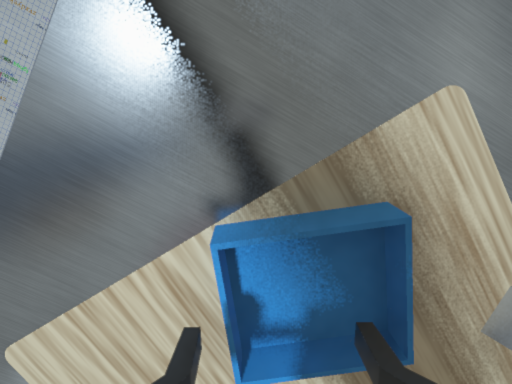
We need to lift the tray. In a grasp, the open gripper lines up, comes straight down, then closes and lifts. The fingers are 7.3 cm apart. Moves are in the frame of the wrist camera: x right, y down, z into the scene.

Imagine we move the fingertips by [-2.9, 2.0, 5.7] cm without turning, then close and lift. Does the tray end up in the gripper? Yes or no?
Yes

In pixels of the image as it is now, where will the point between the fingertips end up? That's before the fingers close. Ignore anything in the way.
[227, 324]
